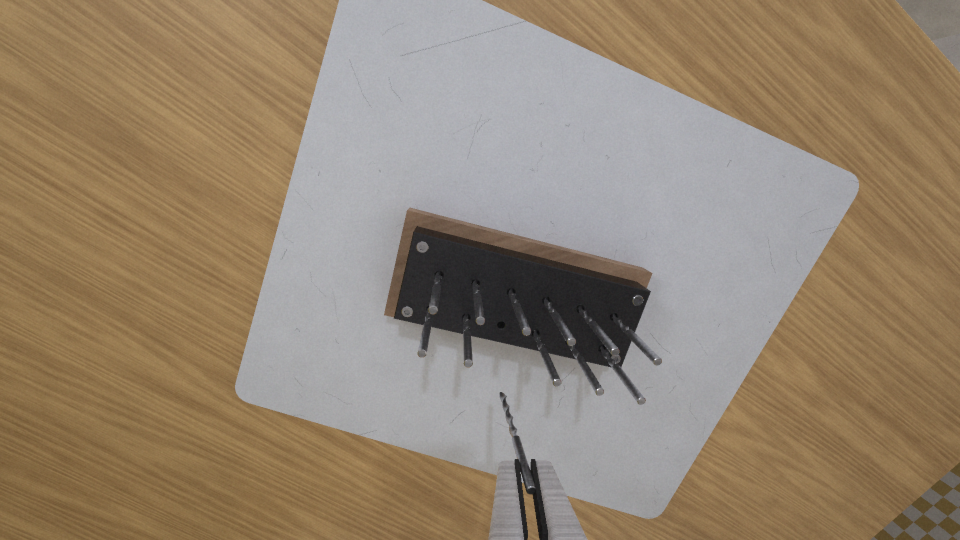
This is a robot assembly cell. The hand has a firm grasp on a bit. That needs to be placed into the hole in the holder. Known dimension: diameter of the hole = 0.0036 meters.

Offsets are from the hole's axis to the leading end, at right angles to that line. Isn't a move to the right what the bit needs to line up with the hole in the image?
Yes

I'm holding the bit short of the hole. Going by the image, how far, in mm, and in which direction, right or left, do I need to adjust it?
6 mm, right

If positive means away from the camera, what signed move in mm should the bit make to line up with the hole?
-29 mm

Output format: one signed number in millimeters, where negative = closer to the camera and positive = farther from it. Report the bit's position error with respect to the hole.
29
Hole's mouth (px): x=501, y=325
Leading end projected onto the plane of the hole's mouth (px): x=500, y=380
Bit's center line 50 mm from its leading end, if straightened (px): x=517, y=474

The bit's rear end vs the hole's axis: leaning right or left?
Right
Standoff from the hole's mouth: 12 mm
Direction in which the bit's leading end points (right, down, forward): [-0.10, -0.23, 0.97]
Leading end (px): x=502, y=394
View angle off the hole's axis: 23.8°
